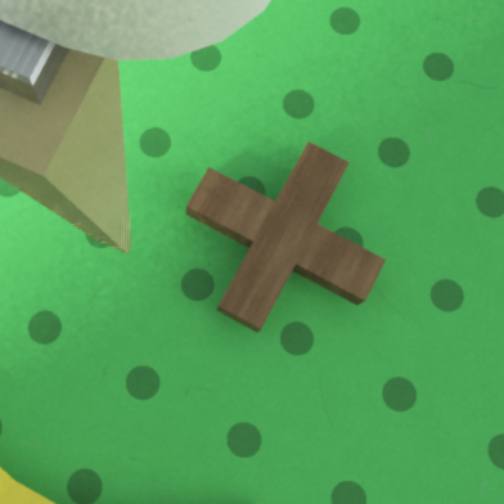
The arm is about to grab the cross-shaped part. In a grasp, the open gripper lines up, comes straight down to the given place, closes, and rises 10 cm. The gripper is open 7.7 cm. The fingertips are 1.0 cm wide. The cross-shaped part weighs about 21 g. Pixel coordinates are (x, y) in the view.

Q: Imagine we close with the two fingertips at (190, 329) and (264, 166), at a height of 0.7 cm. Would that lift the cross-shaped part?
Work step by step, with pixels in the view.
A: Way in: clear.
The fingers overlap it by 0.5 cm from their tips.
Width at the pads: 2.0 cm
Once gripped, the pads press on it about 5° from head-on.
Weight: about 21 g
Center of mass: (283, 236), 1.9 cm horizontally from the middle of where it's gripped
The pads can hold that.
Answer: Yes.
